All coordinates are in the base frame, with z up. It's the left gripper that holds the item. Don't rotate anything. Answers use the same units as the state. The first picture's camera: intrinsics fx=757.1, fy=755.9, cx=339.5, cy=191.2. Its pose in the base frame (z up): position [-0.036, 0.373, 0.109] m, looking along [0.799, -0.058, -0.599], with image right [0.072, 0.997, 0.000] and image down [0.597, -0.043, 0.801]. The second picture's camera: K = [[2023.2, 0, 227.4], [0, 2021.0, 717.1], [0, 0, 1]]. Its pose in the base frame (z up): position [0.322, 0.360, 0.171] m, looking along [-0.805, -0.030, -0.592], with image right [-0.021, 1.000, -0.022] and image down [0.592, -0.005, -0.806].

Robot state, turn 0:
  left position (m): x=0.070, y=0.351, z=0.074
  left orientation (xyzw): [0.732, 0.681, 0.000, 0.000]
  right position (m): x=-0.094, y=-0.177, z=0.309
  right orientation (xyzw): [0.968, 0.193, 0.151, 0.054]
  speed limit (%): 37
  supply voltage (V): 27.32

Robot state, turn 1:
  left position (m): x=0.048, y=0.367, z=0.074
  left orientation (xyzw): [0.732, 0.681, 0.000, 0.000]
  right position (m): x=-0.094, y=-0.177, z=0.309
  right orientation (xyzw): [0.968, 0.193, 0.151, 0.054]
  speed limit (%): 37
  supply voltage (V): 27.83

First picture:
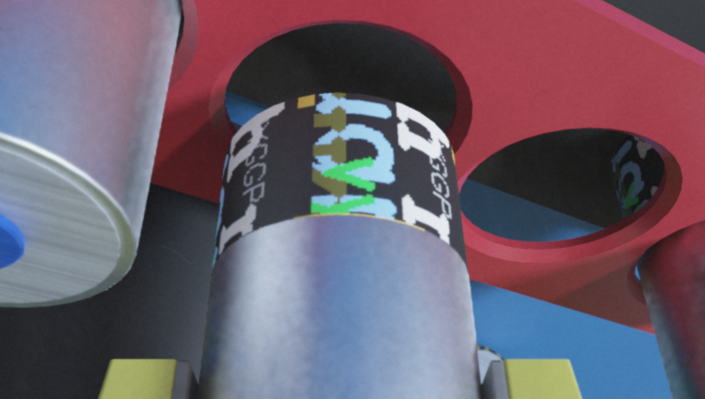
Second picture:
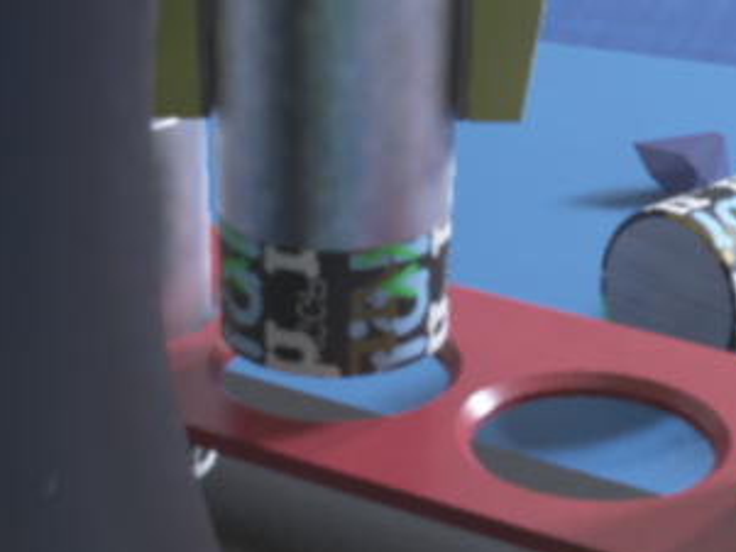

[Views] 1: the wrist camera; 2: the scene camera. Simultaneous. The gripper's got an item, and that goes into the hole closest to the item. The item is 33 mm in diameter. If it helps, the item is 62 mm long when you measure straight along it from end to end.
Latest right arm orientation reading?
[0.968, 0.193, 0.151, 0.054]

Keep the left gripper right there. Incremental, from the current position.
x=0.000, y=0.000, z=0.000
